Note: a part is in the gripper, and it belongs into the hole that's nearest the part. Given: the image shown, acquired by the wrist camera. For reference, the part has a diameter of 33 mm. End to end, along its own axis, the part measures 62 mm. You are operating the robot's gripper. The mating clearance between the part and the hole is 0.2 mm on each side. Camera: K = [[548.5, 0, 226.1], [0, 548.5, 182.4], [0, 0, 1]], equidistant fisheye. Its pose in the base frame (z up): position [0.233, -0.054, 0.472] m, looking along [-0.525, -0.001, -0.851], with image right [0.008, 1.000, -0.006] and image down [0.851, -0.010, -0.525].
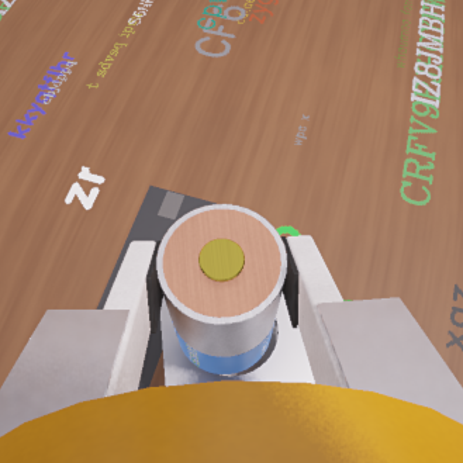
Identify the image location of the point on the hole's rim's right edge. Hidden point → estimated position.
(278, 329)

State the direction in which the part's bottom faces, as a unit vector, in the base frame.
[0.00, 0.00, -1.00]

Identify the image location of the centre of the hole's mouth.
(231, 330)

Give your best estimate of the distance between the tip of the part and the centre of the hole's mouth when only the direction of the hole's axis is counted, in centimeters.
0.3 cm

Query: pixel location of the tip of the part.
(224, 329)

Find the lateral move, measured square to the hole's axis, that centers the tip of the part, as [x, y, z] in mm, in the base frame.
[-0.3, 2.5, 0.0]

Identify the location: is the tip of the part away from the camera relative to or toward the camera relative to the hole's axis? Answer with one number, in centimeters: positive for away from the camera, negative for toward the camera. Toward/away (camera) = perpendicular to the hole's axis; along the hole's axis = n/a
0.0

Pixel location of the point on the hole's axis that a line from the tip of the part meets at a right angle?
(231, 328)

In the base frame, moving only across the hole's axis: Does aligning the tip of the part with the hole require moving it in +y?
Yes
